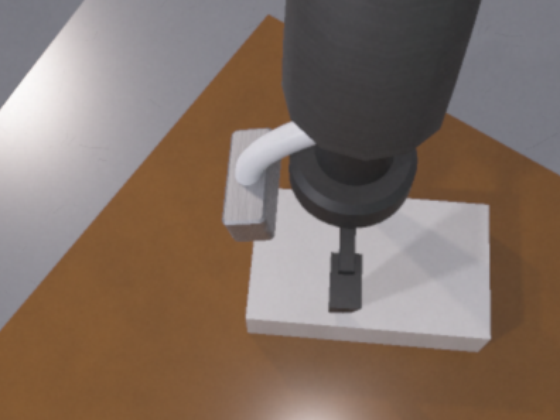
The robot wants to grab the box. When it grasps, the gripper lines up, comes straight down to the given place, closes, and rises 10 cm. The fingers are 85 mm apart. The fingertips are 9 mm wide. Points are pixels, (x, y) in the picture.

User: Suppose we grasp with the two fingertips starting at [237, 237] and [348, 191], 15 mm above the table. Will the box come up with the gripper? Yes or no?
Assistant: No
